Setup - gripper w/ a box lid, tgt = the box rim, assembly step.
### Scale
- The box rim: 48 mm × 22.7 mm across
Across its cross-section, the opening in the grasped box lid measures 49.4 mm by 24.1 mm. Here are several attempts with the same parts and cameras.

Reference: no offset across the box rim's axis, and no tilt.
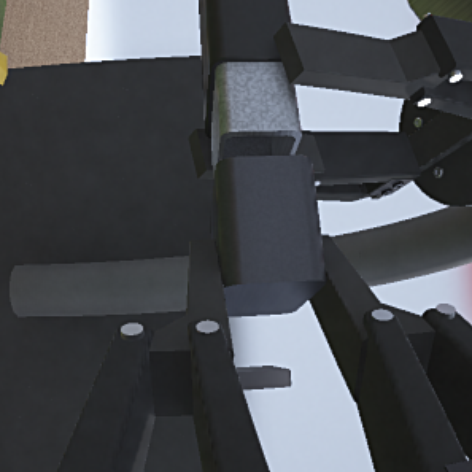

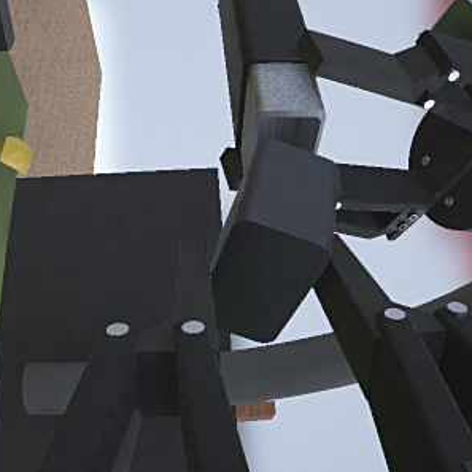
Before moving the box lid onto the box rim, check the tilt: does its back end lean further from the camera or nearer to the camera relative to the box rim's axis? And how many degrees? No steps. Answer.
nearer, 13.1 deg
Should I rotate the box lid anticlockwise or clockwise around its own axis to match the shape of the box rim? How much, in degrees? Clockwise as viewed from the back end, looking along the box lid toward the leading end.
anticlockwise, 11.7 deg
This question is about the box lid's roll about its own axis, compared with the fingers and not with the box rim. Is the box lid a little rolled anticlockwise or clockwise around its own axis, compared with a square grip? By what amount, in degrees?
clockwise, 13.2 deg
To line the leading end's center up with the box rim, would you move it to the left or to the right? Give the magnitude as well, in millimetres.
right, 5.2 mm
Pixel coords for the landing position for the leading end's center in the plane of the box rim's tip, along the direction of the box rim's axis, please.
(268, 159)

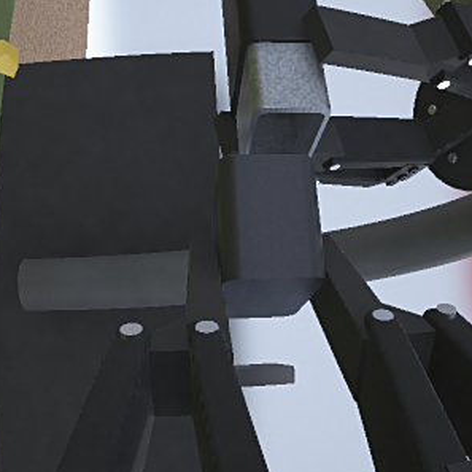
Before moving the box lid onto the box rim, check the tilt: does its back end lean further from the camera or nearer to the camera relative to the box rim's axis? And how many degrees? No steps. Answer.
nearer, 2.1 deg
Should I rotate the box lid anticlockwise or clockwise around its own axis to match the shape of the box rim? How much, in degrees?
0.0 deg
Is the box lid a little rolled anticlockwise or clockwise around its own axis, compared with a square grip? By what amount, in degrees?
0.0 deg
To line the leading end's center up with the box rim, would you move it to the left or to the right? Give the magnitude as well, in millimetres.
right, 9.1 mm
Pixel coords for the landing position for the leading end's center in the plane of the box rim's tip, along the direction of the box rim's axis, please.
(253, 147)

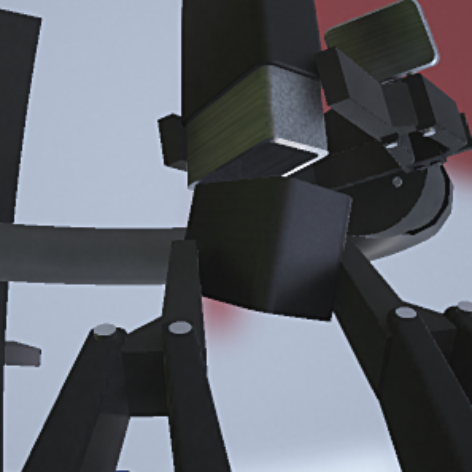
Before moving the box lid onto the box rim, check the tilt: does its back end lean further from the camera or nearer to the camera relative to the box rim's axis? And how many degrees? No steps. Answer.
further, 9.5 deg
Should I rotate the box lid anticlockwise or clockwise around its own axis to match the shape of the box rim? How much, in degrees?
clockwise, 1.4 deg
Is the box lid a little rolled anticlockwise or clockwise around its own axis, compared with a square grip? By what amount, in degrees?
clockwise, 26.0 deg
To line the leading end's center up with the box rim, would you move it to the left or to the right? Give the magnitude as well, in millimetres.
left, 4.0 mm
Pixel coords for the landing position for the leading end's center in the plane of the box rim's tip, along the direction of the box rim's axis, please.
(265, 164)

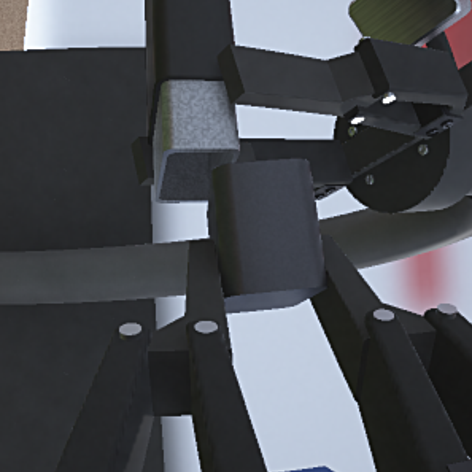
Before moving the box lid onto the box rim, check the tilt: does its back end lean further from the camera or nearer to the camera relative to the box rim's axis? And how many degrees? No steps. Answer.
further, 2.3 deg
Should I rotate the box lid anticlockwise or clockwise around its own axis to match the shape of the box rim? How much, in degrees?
clockwise, 6.7 deg
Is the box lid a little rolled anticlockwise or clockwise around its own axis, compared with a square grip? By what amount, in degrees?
clockwise, 0.1 deg
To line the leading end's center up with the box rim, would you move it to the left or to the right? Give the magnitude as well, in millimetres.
left, 18.1 mm
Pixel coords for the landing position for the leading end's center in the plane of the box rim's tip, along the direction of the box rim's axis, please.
(249, 160)

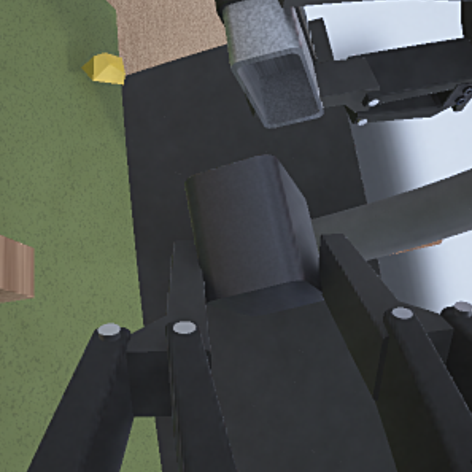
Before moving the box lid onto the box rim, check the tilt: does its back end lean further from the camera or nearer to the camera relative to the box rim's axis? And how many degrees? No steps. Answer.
further, 1.3 deg
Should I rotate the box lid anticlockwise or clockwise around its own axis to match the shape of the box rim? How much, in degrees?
clockwise, 1.1 deg
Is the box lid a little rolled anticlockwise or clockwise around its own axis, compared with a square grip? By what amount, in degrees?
anticlockwise, 22.4 deg
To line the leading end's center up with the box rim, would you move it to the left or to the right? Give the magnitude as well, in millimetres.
right, 14.5 mm
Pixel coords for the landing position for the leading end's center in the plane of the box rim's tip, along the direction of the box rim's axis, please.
(237, 93)

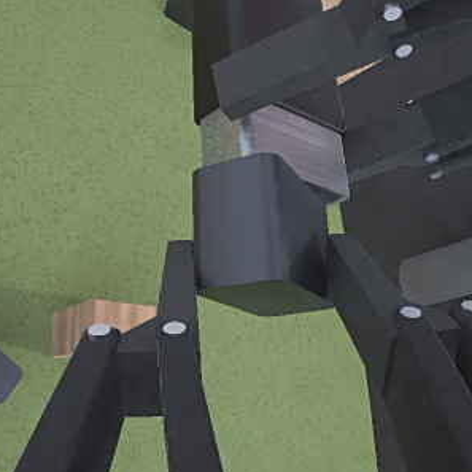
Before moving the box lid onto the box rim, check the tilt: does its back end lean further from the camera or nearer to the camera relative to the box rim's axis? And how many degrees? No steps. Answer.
nearer, 0.5 deg
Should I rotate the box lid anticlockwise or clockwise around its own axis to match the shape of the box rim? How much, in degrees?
anticlockwise, 23.6 deg
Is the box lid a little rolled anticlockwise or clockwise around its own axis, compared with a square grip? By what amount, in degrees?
anticlockwise, 29.6 deg
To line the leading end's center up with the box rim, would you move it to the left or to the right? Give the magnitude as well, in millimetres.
right, 4.6 mm
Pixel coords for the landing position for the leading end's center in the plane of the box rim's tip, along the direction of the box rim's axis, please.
(264, 186)

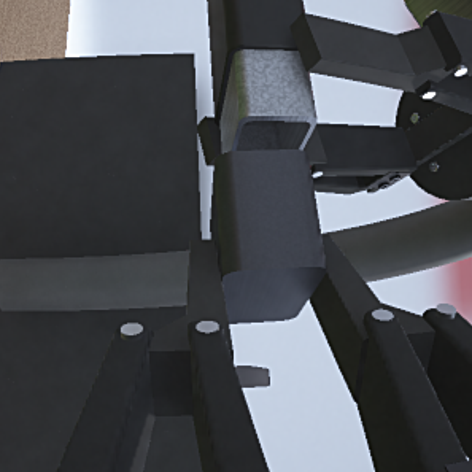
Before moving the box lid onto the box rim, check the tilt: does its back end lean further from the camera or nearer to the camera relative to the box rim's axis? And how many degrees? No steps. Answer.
nearer, 6.2 deg
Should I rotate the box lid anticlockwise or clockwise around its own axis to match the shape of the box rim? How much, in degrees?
clockwise, 2.7 deg
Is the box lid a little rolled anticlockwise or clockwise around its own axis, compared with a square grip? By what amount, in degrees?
0.0 deg
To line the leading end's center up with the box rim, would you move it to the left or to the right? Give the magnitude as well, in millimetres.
right, 4.8 mm
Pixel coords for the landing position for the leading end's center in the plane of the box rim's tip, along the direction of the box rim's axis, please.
(250, 155)
